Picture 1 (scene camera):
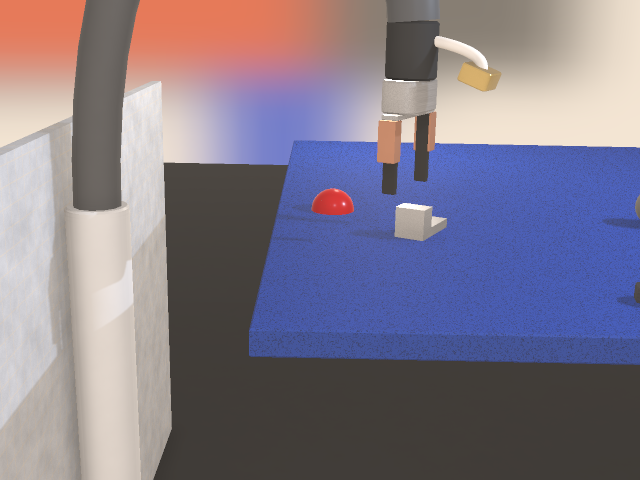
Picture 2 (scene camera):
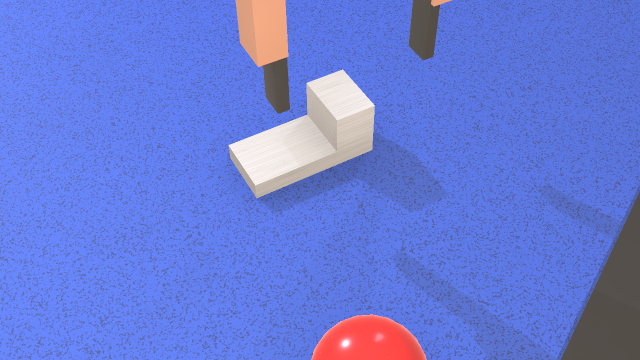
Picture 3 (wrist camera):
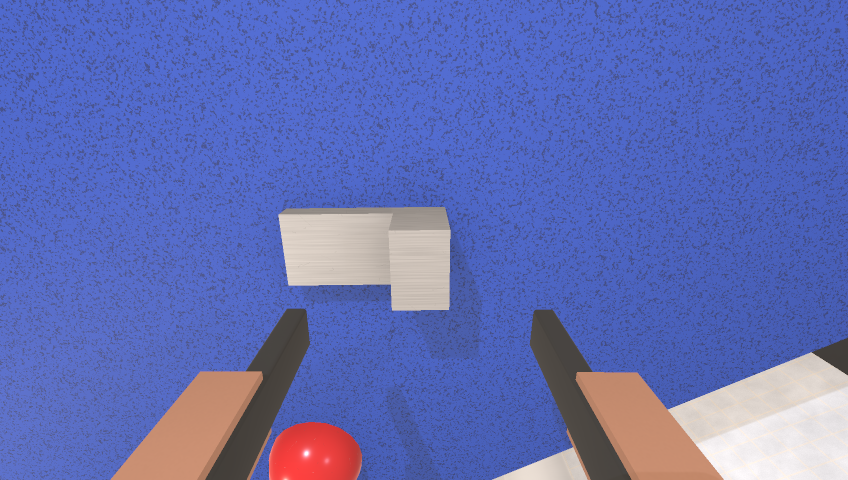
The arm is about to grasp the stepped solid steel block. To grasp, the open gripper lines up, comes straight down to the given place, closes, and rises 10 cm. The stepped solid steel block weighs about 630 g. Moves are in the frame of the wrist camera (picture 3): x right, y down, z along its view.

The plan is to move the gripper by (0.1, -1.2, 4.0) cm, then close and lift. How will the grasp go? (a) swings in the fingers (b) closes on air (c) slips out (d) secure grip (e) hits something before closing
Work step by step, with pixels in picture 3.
Open fingertips: (334, 286) and (511, 287)
Their height above the table: 2.5 cm
Way in: clear.
The fingers overlap it by 1.7 cm from their tips.
Width at the pads: 2.8 cm
Once gripped, the pads press on it head-on.
Weight: about 630 g
Center of mass: (387, 251), 2.4 cm horizontally from the middle of where it's gripped
The pads can hold that.
Answer: d
